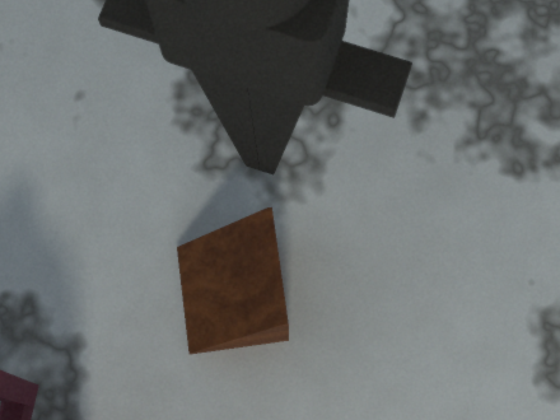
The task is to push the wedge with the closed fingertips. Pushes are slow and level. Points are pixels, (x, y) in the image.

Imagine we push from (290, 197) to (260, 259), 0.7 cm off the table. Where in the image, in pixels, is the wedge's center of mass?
(245, 284)

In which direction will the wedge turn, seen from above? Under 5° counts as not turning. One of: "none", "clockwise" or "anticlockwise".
none
